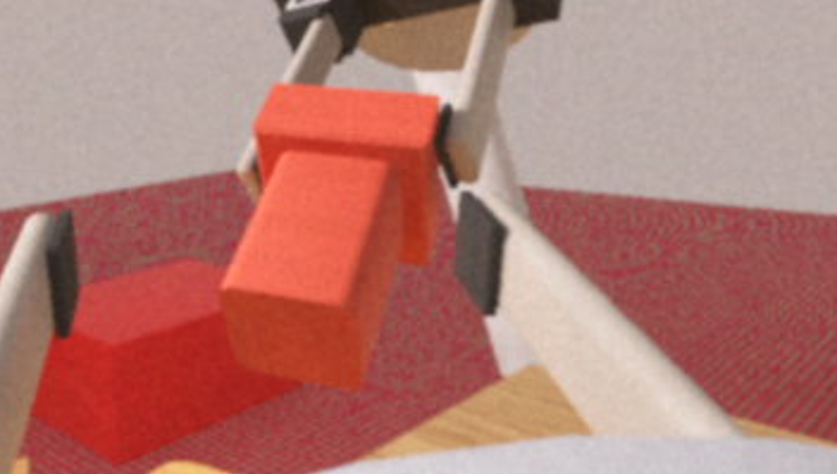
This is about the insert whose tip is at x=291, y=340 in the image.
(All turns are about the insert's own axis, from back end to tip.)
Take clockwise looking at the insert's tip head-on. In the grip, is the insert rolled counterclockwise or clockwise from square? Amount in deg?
Clockwise, 17°

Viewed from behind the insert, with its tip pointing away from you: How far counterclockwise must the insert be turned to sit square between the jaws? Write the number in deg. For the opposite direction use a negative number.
-17
